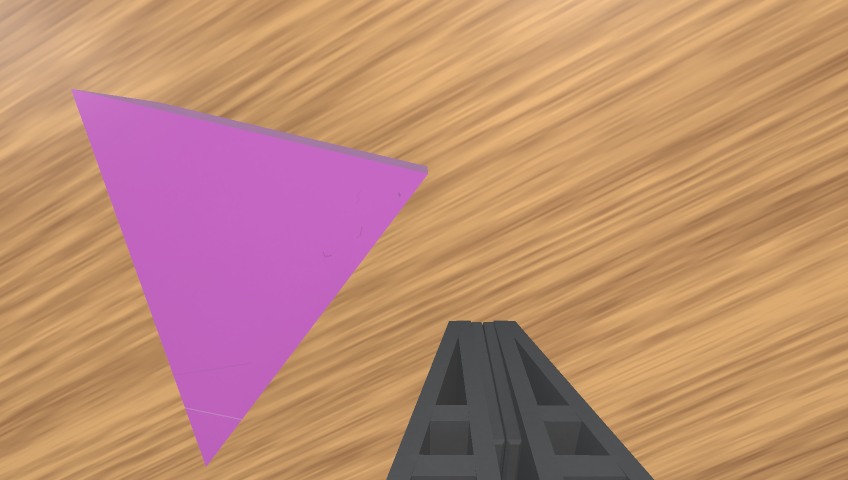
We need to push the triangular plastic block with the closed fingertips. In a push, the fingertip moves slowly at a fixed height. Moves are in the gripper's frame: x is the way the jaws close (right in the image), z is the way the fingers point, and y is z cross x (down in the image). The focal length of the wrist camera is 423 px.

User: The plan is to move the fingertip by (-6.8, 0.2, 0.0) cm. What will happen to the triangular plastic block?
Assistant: It slides, and turns clockwise by about 40° (seen from above).

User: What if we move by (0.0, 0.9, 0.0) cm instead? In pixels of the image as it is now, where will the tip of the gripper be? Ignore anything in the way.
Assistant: (477, 384)

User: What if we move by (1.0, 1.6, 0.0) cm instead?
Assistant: (518, 407)

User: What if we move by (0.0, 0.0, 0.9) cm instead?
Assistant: (475, 327)
